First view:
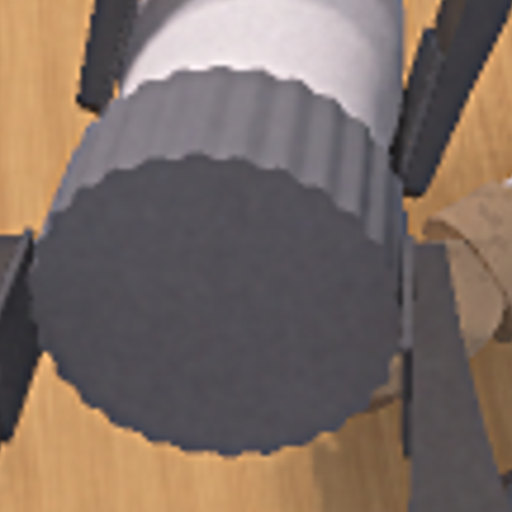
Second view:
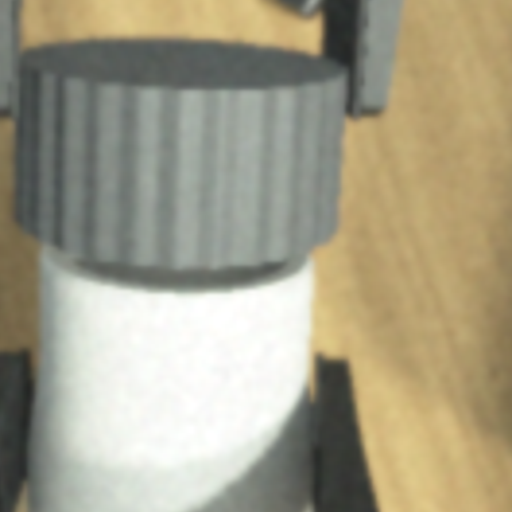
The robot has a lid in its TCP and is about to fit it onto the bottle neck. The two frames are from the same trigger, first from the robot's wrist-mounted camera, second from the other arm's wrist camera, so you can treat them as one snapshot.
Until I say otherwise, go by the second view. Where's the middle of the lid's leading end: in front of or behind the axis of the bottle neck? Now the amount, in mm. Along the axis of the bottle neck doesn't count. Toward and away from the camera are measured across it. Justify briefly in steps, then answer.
The second view: leading end at (176, 218), bottle neck at (177, 251)
The first view: leading end at (233, 217), bottle neck at (236, 197)
Let g be the gap along the axis, d the offset away from the second view's camera, and s the offset to the right in the second view
s ≈ -0.2 mm
In the second view it looks 3.3 mm out along the axis: 0.96 g + 0.3 d = 3.3
In the first view it looks 1.9 mm out along the axis: 0.54 g + 0.84 d + 0.02 s = 1.9
Solving: g = 3.4 mm, d = 0.1 mm
=> Behind, 0.1 mm
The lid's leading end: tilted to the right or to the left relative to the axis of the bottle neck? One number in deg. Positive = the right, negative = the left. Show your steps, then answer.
Leading end at (176, 218)
10 mm back along its center line: (179, 120)
If it were straight, that would be at (179, 120)
The difference has a component of 0.0 px to the right
At about 10.02 px/mm, that's 0.0 / 10.02 = 0.0 mm
Its rear end leans asin(0.0 / 10) = 0° that way
=> 0
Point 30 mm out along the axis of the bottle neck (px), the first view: (195, 389)
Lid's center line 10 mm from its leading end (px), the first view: (221, 276)
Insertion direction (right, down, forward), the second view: [-0.06, 0.98, 0.18]
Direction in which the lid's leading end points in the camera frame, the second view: [-0.06, 0.98, 0.17]
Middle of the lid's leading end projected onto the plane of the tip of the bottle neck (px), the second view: (175, 250)
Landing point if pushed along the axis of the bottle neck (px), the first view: (237, 199)
